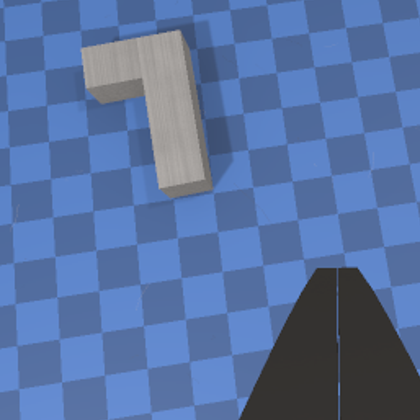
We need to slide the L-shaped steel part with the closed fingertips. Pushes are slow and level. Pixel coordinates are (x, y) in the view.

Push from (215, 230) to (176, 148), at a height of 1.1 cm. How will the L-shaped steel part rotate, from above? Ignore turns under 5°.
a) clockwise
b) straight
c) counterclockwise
b
